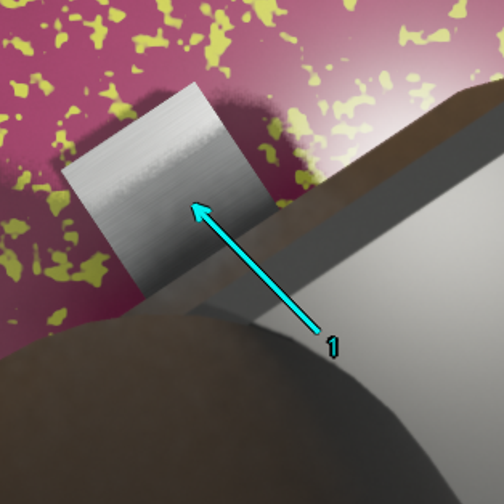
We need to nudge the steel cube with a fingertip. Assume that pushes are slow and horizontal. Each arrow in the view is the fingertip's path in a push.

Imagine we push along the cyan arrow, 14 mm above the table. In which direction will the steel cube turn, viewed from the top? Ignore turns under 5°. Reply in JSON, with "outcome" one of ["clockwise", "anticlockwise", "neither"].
{"outcome": "neither"}
